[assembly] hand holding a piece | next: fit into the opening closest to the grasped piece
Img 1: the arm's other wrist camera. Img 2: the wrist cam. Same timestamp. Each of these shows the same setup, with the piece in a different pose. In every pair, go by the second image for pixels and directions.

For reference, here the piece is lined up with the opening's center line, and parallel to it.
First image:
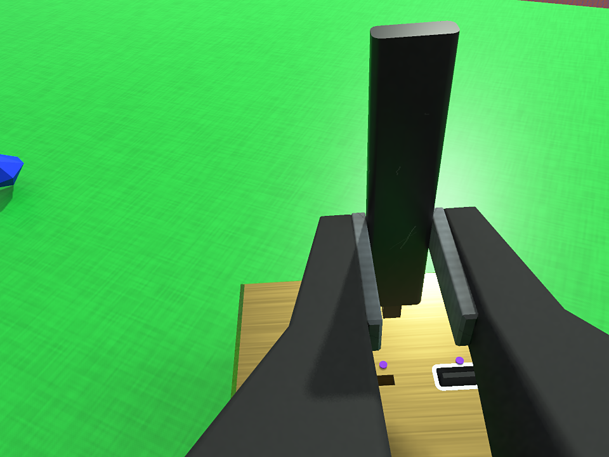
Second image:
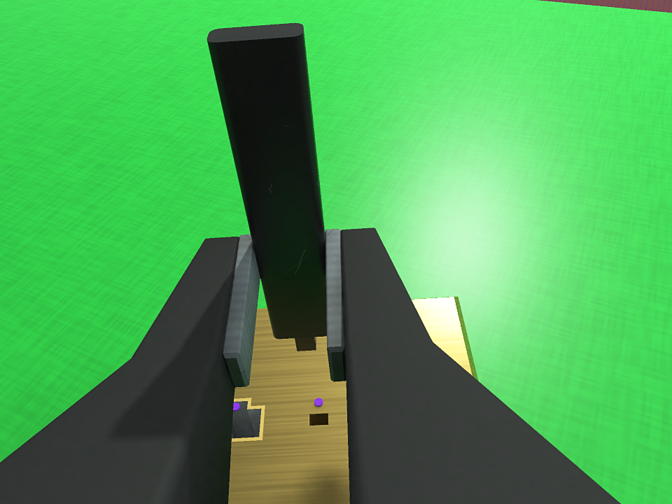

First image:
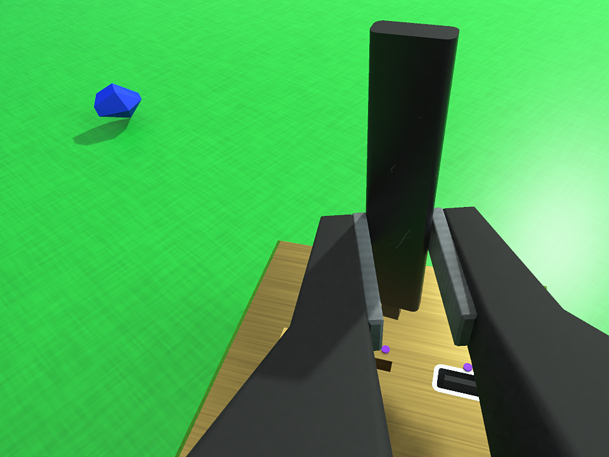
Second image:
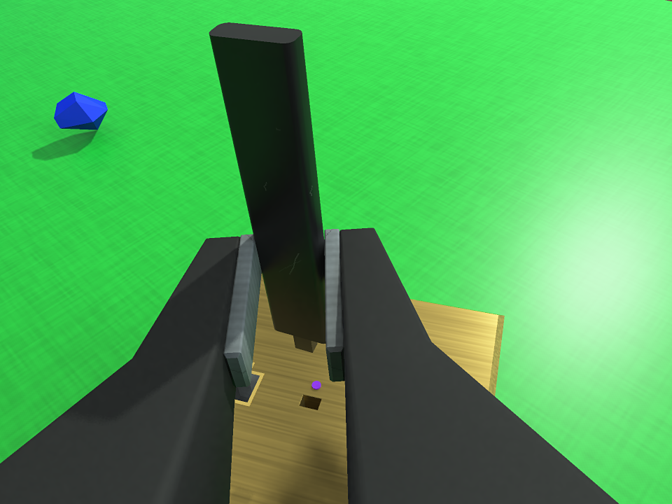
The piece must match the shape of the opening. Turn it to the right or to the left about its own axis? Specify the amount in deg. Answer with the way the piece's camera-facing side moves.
Right, 4.8 degrees
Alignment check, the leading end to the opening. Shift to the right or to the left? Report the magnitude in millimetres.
Left, 1.1 mm
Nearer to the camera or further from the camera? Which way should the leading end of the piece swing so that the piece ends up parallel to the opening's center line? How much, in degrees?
0.0 degrees
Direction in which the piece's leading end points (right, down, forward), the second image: [0.06, 0.73, 0.69]
